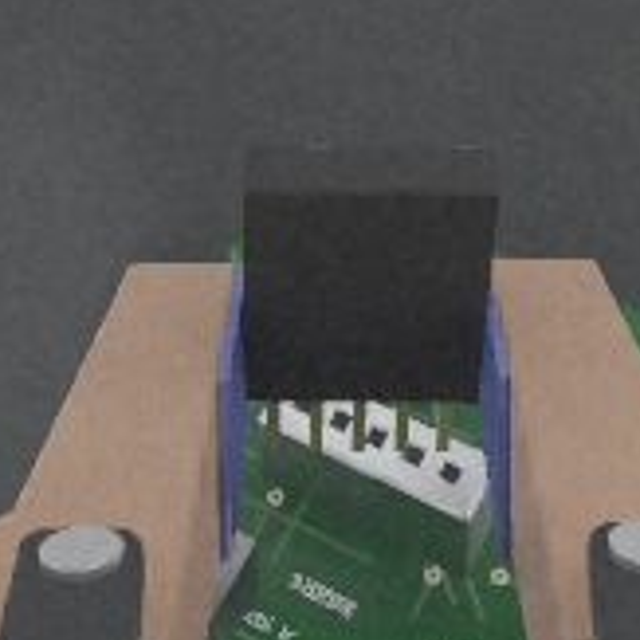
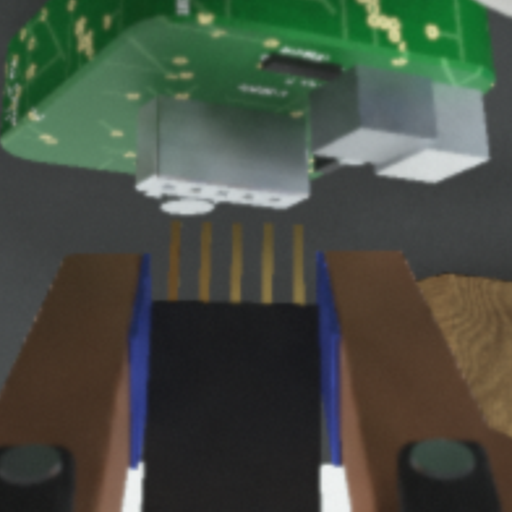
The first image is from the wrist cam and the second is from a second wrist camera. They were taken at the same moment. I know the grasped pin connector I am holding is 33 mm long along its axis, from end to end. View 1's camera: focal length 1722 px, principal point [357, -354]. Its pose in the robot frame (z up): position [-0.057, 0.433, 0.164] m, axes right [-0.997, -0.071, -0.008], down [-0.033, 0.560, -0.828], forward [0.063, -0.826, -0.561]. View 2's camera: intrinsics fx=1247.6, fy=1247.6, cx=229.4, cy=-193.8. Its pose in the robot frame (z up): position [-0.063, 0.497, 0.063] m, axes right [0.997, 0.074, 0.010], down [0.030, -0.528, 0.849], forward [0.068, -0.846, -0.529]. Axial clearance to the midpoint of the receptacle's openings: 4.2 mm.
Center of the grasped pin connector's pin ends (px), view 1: [358, 445]
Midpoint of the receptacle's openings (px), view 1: [376, 436]
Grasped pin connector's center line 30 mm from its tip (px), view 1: [369, 197]
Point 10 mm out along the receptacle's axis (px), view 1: [376, 367]
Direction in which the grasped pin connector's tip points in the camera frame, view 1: [-0.03, 0.85, 0.52]
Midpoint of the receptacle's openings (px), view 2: [223, 194]
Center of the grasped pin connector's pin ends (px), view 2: [237, 223]
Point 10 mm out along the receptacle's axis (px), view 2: [224, 282]
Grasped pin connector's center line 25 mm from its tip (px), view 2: [231, 471]
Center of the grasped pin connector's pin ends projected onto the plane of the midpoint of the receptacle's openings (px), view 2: [236, 186]
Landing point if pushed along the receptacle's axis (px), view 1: [358, 473]
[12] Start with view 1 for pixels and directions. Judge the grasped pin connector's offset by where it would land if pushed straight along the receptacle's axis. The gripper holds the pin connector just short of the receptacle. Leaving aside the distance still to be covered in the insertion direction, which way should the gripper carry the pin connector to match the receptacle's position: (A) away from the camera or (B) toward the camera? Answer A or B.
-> A
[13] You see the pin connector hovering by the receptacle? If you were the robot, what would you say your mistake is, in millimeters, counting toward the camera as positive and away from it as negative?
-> +3 mm
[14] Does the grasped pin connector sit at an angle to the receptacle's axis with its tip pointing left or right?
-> Left
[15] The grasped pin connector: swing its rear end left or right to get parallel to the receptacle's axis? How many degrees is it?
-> Left, 2°
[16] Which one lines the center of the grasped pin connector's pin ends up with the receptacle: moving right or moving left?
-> Right
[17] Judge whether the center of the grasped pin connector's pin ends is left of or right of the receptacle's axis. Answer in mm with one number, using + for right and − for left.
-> -2
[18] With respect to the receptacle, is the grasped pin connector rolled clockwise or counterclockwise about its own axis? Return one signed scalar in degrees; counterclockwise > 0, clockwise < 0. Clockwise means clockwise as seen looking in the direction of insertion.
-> 28
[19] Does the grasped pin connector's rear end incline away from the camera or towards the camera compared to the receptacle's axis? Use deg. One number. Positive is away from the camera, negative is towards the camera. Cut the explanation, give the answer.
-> 3
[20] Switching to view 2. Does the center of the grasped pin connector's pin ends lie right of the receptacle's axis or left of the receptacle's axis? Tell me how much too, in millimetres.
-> Right, 2 mm
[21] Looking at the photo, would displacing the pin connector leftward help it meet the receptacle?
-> Yes
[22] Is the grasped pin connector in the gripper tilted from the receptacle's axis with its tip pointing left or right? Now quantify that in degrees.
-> Right, 2°
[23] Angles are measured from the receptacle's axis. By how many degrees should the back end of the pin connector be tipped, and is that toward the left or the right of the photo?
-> 2°, toward the right.
